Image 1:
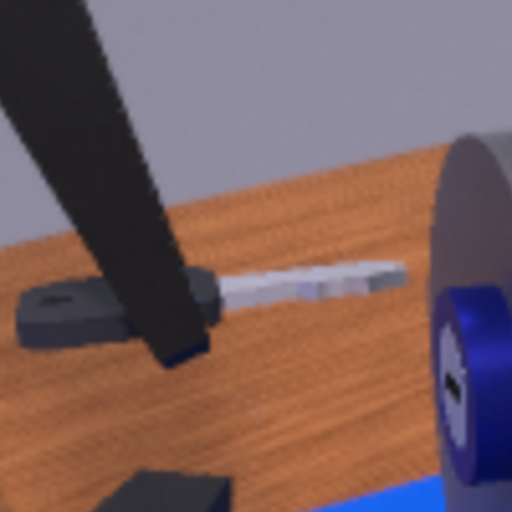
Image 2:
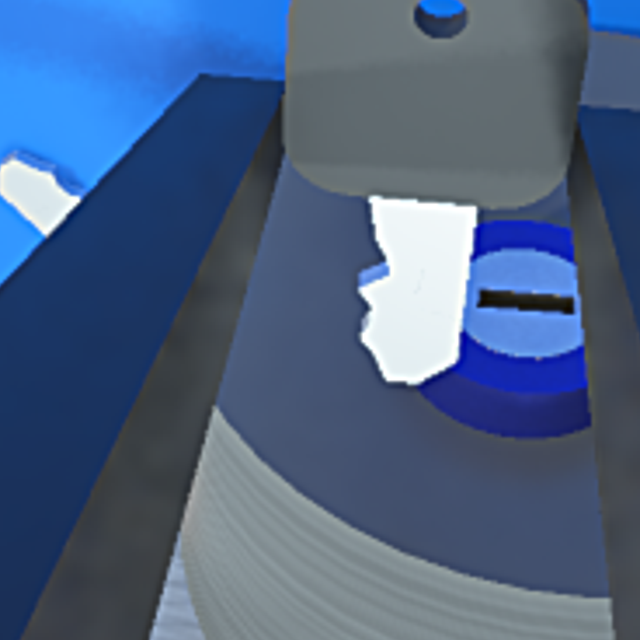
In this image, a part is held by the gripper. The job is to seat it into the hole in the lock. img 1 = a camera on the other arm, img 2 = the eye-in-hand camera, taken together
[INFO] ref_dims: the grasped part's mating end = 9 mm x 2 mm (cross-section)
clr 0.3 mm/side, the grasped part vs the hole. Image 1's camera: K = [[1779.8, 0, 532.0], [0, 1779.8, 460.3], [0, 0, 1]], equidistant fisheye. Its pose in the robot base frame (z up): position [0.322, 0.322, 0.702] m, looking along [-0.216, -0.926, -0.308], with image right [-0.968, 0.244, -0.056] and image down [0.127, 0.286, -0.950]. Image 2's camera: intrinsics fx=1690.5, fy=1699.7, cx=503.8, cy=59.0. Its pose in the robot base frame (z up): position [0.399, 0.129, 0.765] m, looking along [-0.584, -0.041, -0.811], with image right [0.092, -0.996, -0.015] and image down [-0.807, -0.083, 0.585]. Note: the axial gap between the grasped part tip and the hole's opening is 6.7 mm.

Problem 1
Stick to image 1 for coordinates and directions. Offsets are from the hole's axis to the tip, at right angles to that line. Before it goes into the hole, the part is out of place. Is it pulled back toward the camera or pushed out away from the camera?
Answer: Pulled back
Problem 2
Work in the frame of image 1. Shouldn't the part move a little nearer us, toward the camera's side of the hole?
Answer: No
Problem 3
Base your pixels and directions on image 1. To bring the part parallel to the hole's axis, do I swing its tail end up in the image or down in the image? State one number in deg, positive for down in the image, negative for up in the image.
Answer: 0
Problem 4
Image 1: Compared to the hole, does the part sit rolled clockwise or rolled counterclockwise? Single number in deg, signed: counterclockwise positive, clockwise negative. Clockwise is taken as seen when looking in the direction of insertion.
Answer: 0
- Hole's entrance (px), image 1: (453, 387)
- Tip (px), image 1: (405, 273)
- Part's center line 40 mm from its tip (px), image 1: (48, 314)
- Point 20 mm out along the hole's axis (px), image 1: (289, 407)
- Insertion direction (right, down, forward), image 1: [0.97, -0.13, 0.22]
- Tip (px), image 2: (402, 373)
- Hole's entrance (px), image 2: (526, 301)
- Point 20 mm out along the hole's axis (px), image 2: (548, 142)
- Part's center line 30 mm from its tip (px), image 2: (431, 100)
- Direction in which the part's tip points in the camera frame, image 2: [-0.11, 0.81, 0.58]
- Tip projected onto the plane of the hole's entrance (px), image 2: (398, 425)
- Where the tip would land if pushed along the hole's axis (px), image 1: (463, 267)
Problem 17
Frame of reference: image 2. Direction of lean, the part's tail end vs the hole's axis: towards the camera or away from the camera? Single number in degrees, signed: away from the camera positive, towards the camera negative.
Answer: 0
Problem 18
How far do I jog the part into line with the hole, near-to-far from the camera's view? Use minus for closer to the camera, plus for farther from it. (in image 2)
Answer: +17.5 mm
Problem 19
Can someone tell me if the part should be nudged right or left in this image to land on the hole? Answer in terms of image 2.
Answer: It should be nudged right.
